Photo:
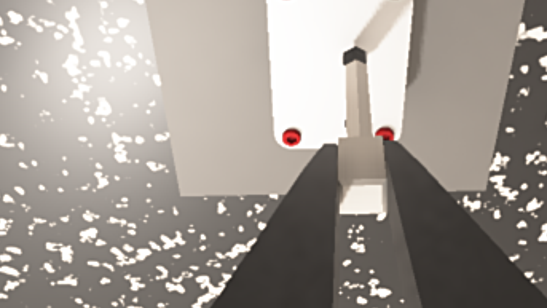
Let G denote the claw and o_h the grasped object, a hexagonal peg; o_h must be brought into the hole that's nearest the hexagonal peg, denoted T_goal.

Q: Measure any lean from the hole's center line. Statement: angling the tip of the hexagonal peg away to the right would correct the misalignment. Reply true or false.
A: false

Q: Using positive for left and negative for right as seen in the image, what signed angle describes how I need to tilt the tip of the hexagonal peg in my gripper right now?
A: 2°
